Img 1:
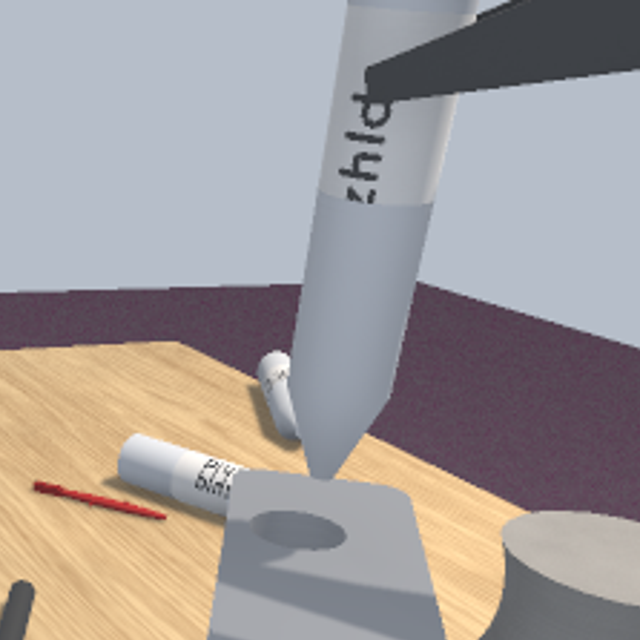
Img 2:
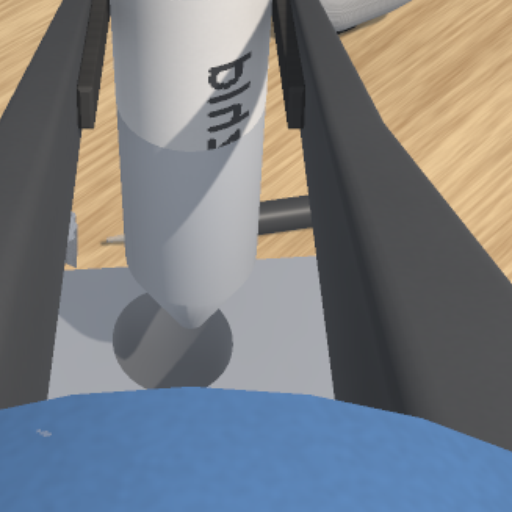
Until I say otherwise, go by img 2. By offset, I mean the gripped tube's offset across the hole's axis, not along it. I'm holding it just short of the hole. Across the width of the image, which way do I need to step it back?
To the left.
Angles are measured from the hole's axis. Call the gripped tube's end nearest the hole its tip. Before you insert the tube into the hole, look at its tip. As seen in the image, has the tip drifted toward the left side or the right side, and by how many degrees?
The right side, 4 degrees
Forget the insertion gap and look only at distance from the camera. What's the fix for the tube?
Move it away from the camera.
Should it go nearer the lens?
No
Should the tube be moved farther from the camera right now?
Yes
